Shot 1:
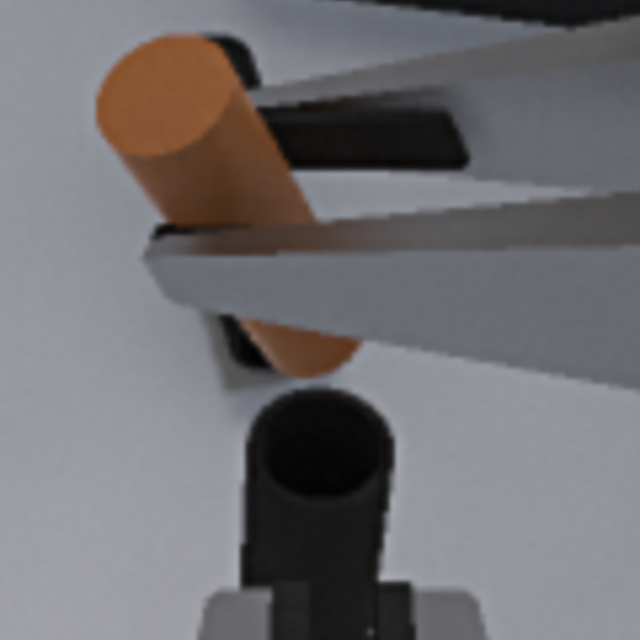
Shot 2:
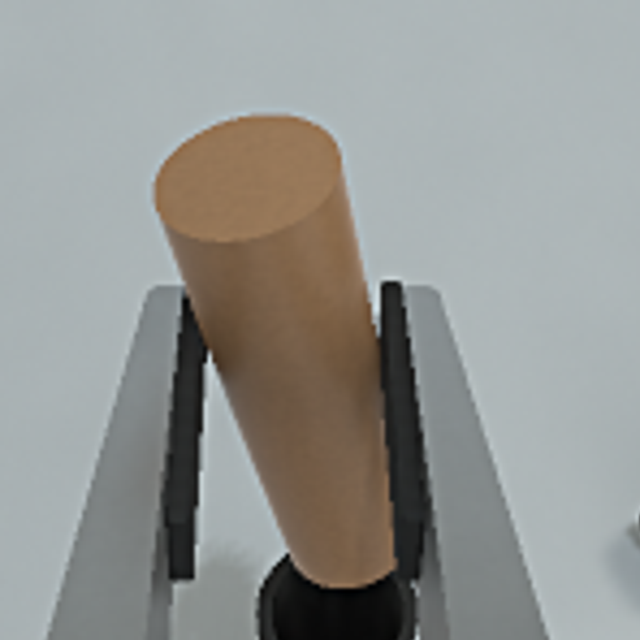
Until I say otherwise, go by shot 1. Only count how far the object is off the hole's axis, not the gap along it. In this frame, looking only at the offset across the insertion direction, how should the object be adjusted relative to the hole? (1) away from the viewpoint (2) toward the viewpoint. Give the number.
2
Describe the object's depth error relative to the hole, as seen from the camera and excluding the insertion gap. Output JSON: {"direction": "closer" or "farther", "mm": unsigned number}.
{"direction": "farther", "mm": 1.4}
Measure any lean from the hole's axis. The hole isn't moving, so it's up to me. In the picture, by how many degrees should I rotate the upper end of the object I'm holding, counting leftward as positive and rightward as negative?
-21°
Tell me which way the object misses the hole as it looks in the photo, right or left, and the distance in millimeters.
Left, 1.6 millimeters
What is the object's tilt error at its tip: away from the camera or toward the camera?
The tip is off by 4° away from the camera.
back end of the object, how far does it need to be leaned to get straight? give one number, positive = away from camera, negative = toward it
+4°
